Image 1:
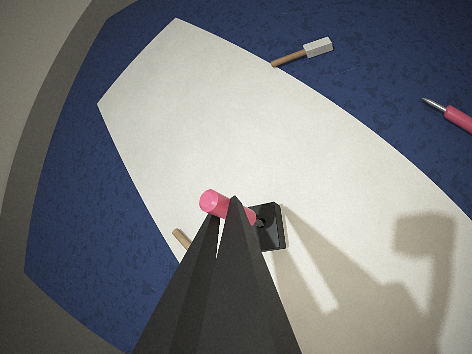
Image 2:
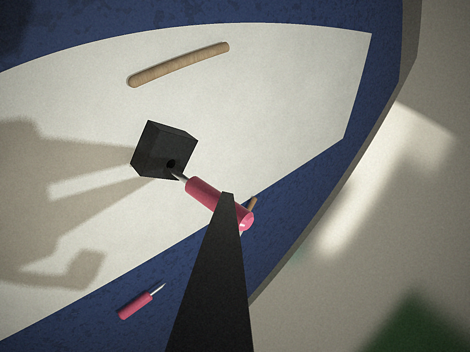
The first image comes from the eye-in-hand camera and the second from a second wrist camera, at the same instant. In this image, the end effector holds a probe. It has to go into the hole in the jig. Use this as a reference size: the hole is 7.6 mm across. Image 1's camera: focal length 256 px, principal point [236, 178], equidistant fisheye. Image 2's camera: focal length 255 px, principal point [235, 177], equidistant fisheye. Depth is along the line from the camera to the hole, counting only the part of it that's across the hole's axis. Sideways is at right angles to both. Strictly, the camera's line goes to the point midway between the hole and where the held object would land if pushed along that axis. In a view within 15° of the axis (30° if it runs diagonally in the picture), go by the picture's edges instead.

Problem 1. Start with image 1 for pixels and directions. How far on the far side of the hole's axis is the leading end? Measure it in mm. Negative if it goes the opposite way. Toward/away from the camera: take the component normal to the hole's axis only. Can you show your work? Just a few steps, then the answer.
Image 1: leading end at [263, 225], hole at [260, 223]
Image 2: leading end at [168, 167], hole at [171, 164]
Let g be the gap along the axis, d the offset away from image 1's camera, and s the offset downward in image 1
s ≈ 0.8 mm
In image 1 it looks -2.6 mm out along the axis: 0.36 g + 0.93 d - 0.01 s = -2.6
In image 2 it looks 0.1 mm out along the axis: 0.7 g + 0.06 d - 0.71 s = 0.1
Solving: g = 1.2 mm, d = -3.3 mm
Answer: -3.3

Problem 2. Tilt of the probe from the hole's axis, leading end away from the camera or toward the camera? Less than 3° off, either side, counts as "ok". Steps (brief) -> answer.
If it were straight, the probe would be seen about 20° from end-on
It's seen about 27° from end-on
Its rear end leans 27 - 20 = 7° away from the camera, so its leading end points toward the camera
Answer: toward

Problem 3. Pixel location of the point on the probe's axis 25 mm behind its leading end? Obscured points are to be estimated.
[248, 218]

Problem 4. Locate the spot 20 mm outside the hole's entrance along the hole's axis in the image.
[251, 219]

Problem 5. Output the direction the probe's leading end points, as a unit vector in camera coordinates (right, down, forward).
[0.50, 0.34, 0.80]

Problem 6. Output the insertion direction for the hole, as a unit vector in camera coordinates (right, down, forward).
[0.42, 0.29, 0.86]

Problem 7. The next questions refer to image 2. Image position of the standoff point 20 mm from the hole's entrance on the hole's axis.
[186, 178]

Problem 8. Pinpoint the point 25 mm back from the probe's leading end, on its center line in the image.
[191, 184]

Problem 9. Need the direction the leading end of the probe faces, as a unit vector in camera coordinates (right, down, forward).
[-0.75, -0.44, 0.49]

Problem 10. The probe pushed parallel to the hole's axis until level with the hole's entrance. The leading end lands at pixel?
[167, 166]

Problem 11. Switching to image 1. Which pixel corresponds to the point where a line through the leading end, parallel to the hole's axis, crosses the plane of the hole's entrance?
[264, 225]
